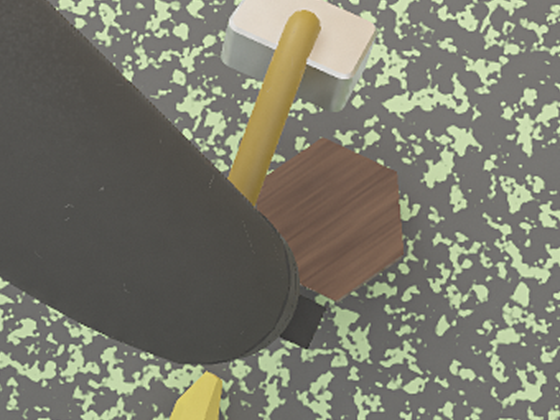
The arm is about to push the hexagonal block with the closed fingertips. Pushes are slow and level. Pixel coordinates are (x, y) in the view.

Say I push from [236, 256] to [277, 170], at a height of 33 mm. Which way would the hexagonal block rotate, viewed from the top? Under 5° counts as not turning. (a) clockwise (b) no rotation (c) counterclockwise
a

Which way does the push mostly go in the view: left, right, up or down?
up
